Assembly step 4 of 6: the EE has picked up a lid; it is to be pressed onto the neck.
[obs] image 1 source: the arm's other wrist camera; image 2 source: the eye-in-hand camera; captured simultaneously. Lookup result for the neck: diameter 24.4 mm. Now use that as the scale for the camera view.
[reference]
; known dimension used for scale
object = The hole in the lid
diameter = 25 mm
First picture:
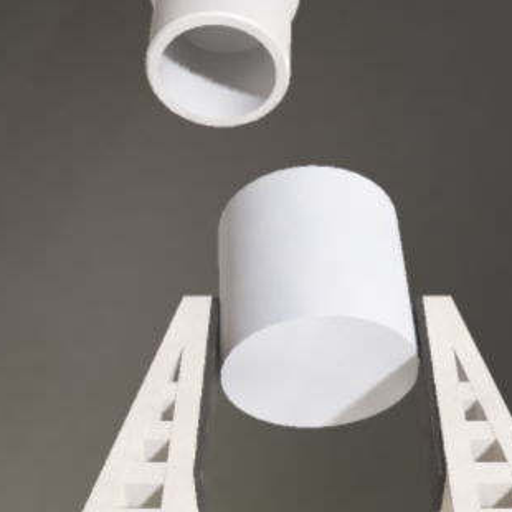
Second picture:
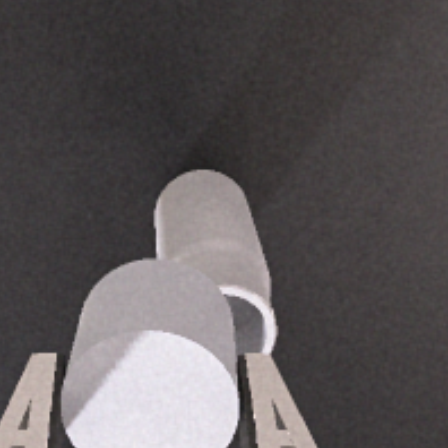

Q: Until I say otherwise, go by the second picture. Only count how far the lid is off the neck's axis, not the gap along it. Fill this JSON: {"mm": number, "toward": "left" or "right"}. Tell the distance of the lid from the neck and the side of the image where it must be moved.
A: {"mm": 13, "toward": "right"}

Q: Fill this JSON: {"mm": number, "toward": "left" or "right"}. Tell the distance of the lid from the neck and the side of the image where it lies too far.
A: {"mm": 13, "toward": "left"}

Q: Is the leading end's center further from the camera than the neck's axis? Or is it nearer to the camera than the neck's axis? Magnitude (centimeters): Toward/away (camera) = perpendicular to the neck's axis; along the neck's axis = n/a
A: 1.5 cm nearer

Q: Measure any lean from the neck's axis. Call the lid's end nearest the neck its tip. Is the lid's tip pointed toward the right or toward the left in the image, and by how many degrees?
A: Toward the right, 3°
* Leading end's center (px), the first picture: (307,229)
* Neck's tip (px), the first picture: (217,73)
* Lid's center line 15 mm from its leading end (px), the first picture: (313,300)
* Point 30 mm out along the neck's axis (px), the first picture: (207,201)
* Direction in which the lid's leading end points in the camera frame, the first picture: [-0.06, -0.80, 0.60]
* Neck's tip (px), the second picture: (222,335)
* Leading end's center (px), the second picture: (156,329)
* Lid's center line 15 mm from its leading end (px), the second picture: (153,367)
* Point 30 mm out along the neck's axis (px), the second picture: (234,407)
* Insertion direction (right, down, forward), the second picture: [0.00, -0.51, 0.86]
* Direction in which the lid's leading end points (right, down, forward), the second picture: [0.06, -0.50, 0.86]
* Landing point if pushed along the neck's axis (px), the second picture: (154,279)
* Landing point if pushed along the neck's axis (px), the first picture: (307,134)
